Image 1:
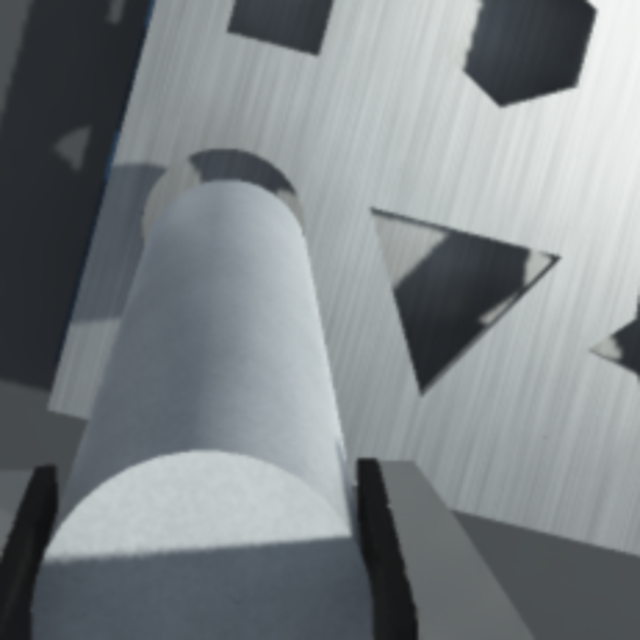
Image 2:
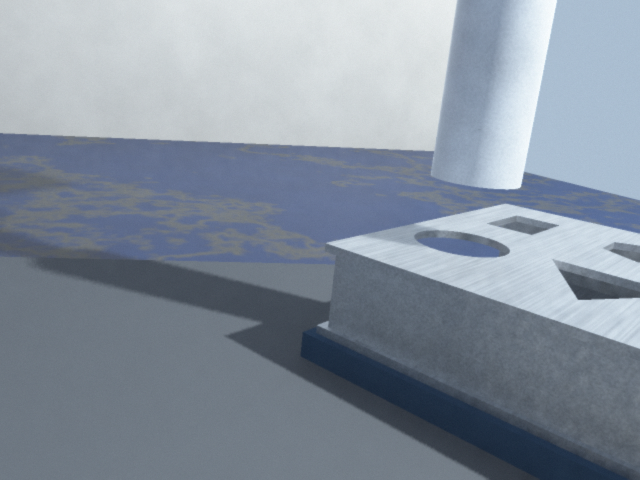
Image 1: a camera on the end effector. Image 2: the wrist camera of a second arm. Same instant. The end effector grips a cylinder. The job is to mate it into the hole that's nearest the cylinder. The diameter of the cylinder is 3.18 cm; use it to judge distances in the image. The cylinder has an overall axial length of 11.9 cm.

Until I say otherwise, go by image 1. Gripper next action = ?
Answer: It's lined up and straight, so push it straight in.

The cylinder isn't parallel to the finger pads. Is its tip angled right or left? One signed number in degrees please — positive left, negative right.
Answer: 0
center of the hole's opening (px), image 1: [223, 229]
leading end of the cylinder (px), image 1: [226, 260]
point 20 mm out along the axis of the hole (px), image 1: [221, 254]
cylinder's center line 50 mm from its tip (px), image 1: [220, 352]
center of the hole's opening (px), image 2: [461, 242]
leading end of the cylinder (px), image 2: [475, 179]
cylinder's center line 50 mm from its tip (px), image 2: [499, 34]
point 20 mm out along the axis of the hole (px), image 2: [470, 190]
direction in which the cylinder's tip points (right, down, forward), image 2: [-0.10, 0.96, 0.27]
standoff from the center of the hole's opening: 24.0 mm
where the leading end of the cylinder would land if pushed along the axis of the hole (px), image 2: [464, 243]
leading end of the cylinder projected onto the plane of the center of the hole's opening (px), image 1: [228, 230]
